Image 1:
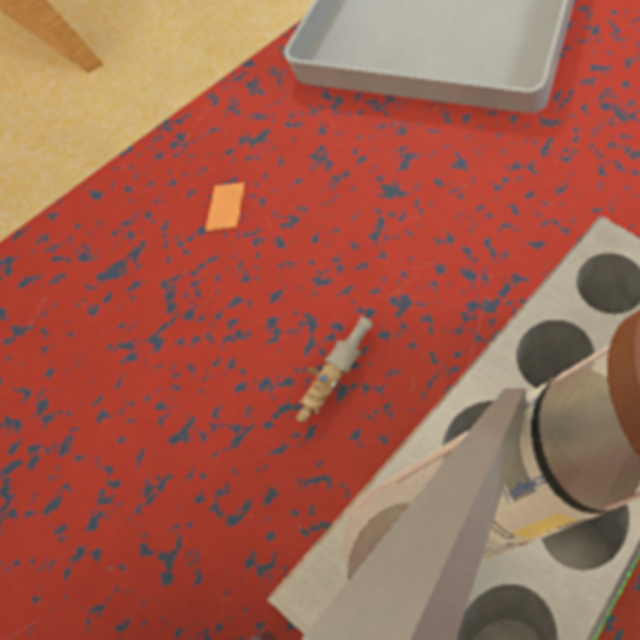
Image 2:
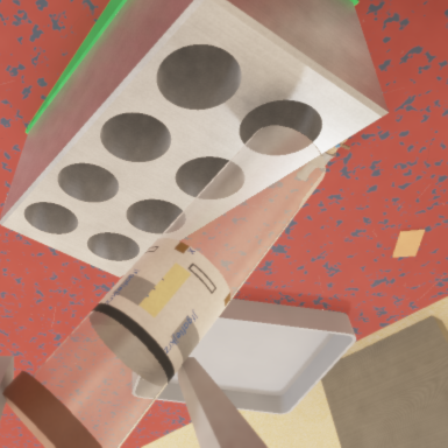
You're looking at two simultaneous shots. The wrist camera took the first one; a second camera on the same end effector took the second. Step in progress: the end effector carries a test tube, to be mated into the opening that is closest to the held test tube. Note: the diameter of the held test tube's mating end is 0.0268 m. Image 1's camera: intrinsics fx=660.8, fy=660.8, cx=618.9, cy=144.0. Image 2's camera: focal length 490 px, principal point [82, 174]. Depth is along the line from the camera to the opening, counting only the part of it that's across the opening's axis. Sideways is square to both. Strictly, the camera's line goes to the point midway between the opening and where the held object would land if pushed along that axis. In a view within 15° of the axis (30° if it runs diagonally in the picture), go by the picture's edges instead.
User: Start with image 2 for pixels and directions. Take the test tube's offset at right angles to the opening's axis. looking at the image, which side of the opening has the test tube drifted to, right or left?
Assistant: right

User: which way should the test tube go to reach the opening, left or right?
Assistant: left

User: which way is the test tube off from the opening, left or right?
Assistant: right

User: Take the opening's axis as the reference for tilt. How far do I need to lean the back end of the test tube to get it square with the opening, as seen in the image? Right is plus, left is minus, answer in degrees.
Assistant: 31°

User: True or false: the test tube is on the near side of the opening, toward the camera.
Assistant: False
